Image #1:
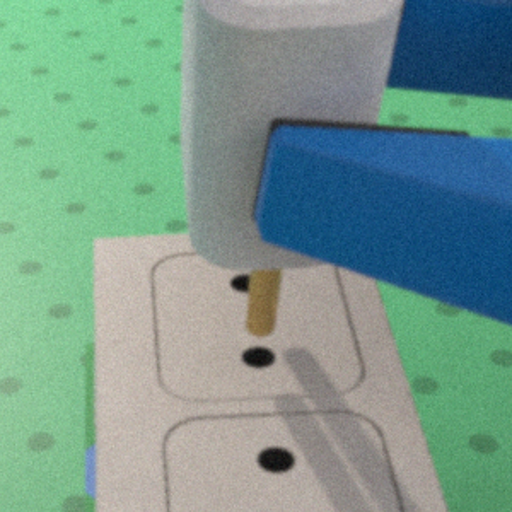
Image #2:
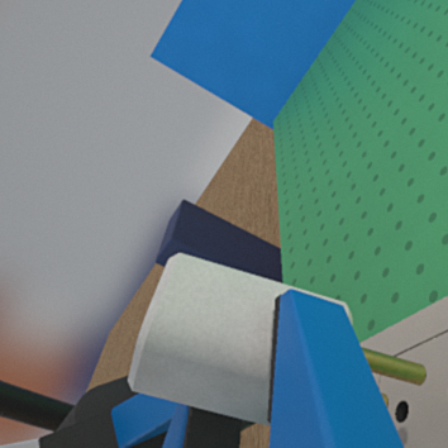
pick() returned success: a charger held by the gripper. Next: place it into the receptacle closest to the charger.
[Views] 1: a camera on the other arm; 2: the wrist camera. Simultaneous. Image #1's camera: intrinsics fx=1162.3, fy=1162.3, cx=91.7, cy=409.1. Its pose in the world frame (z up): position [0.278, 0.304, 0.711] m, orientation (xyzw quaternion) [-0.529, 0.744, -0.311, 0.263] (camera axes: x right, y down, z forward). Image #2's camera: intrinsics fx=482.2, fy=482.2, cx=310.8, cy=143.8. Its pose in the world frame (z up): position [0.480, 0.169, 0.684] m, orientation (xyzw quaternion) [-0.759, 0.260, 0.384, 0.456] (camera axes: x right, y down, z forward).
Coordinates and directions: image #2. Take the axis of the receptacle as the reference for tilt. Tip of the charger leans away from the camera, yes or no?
No
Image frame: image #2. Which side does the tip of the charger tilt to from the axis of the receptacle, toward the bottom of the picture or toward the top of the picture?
up
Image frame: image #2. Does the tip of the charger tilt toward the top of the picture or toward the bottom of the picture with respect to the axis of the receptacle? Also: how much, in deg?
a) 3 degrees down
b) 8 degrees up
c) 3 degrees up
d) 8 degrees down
b
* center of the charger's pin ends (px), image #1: [254, 277]
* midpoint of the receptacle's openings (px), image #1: [251, 318]
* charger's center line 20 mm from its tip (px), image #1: [263, 184]
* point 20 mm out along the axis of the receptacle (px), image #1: [256, 209]
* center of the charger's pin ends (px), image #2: [403, 390]
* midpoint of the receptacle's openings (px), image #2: [428, 401]
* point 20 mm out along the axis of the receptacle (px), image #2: [362, 371]
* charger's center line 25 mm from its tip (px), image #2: [302, 362]
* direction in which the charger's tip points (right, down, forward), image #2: [0.94, 0.32, 0.14]
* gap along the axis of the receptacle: 7.9 mm
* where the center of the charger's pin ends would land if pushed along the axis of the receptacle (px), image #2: [428, 402]
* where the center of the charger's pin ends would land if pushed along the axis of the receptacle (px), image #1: [252, 318]
